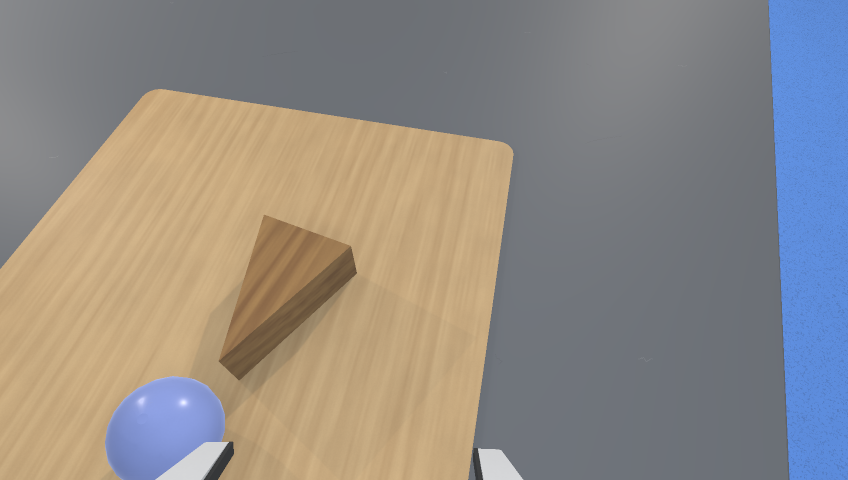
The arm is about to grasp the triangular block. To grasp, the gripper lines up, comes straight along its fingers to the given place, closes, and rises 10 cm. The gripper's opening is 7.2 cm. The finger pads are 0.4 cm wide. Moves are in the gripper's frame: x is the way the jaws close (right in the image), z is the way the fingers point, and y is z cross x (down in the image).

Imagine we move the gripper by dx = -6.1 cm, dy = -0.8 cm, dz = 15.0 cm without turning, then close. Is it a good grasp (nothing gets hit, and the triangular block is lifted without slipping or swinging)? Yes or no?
Yes

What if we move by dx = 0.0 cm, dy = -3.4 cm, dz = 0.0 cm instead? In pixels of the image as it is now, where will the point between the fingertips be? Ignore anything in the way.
[352, 346]

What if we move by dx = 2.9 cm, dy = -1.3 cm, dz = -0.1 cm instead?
[452, 416]
